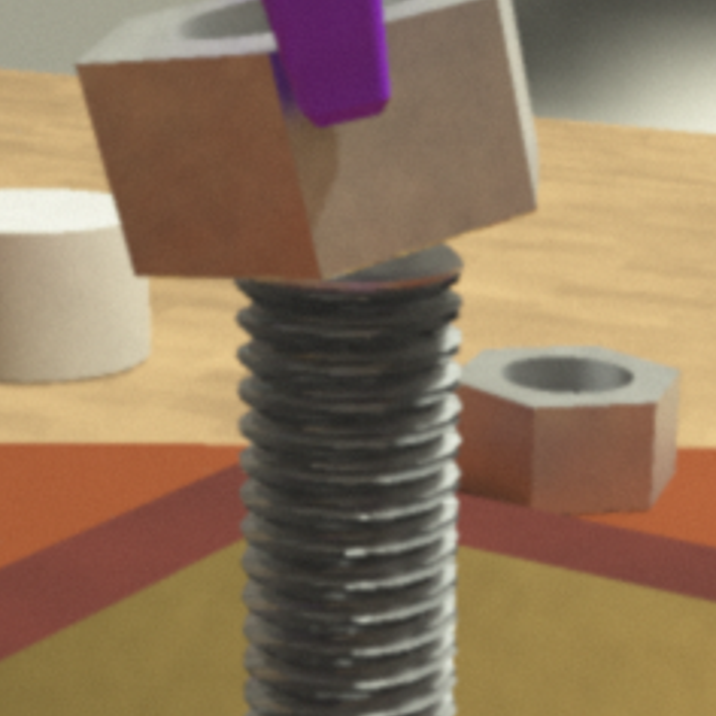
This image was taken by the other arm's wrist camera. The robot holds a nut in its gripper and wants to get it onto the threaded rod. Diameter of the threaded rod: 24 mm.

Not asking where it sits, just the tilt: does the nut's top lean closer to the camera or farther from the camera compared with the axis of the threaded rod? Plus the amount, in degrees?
Closer, 3°
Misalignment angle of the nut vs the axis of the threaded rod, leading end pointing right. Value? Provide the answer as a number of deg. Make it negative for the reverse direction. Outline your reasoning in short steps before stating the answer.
Leading end at (347, 213)
10 mm back along its center line: (325, 115)
If it were straight, that would be at (347, 112)
The difference has a component of 22.5 px left
At about 10.42 px/mm, that's 22.5 / 10.42 = 2.2 mm
Its top leans asin(2.2 / 10) = 13° that way, so its leading end points right
Answer: +13
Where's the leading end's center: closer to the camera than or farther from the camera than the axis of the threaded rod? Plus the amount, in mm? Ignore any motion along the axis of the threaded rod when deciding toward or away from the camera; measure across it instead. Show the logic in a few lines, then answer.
Leading end at (347, 213), threaded rod at (350, 250)
Gap along the axis ≈ 5.0 mm
Pushed straight on, it lands at (347, 262)
Its miss has a component of 12.2 px closer to the camera
Scale that way ≈ 2.16 px/mm
Offset = 12.2 / 2.16 = 5.6 mm
Answer: Closer, 5.6 mm
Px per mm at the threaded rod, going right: 9.8
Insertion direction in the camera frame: [-0.05, 0.94, 0.34]
